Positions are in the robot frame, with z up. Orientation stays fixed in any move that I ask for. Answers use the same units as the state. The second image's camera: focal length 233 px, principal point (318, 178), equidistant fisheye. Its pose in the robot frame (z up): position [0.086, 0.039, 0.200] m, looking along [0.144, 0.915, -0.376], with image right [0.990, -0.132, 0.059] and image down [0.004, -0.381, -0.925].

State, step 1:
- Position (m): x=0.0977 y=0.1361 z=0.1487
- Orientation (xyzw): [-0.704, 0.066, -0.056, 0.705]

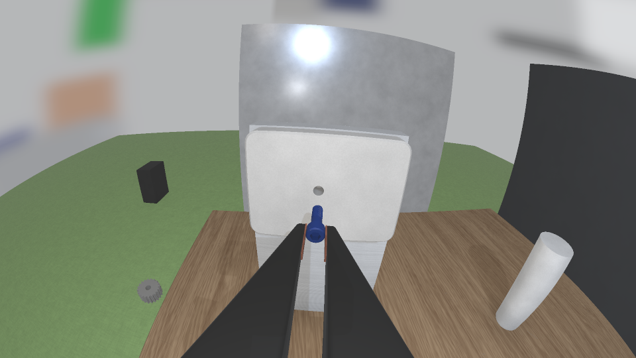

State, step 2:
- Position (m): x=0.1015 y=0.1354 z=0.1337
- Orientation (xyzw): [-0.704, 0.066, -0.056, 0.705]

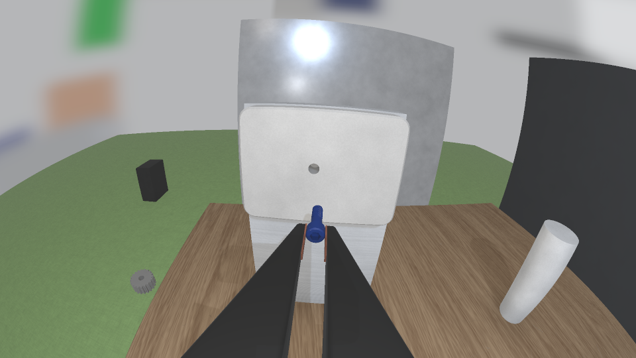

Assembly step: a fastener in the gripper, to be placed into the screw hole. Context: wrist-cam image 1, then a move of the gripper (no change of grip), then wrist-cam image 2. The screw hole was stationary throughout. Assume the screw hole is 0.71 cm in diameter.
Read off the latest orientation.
[-0.704, 0.066, -0.056, 0.705]
